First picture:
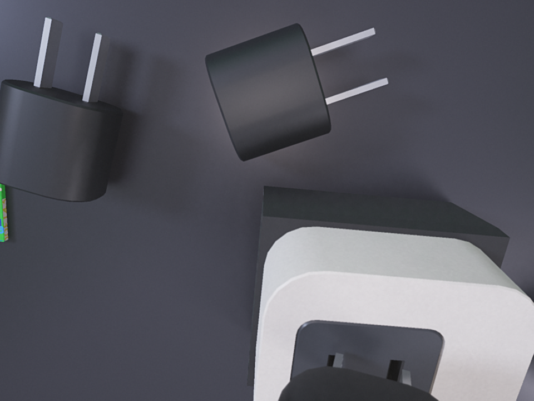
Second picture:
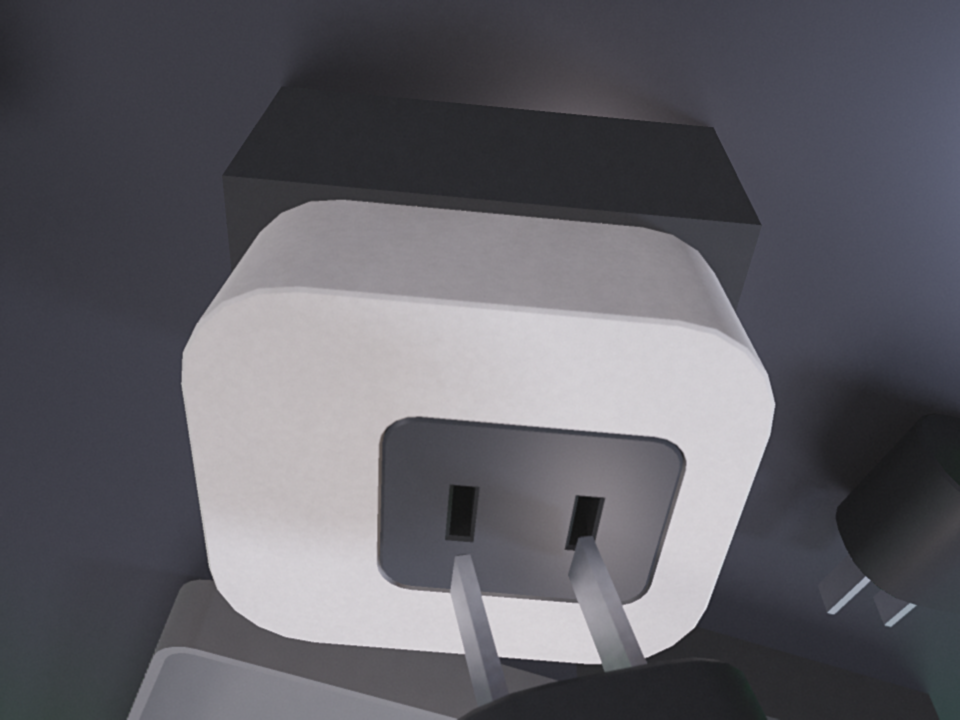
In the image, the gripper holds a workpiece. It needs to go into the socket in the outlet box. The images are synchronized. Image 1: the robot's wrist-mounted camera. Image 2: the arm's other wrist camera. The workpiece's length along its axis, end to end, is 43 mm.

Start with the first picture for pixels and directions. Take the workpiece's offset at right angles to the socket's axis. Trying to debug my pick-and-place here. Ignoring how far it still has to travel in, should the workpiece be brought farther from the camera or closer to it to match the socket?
Farther
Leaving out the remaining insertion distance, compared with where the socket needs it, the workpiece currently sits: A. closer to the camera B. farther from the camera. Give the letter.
A
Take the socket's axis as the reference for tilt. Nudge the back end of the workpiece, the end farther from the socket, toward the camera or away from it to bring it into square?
Away from it
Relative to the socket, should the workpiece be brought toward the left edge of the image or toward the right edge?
It should be brought toward the left edge.
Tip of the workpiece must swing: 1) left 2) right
1
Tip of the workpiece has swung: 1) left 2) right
2
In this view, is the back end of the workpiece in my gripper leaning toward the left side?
Yes
